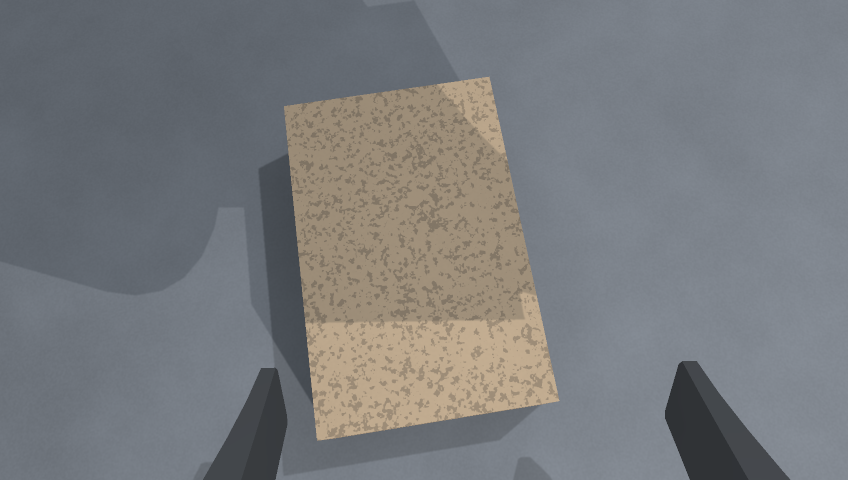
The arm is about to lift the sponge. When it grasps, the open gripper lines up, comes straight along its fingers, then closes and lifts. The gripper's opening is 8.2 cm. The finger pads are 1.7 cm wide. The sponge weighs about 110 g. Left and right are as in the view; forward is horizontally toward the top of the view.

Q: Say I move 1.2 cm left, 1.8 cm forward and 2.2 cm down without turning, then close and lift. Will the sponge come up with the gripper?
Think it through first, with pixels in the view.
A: Open fingertips: (259, 324) and (580, 319)
Their height above the table: 2.6 cm
Way in: clear.
The fingers overlap it by 0.9 cm from their tips.
Width at the pads: 6.1 cm
Once gripped, the pads press on it about 10° from head-on.
Weight: about 110 g
Center of mass: (412, 255)
The pads can hold that.
Answer: Yes.
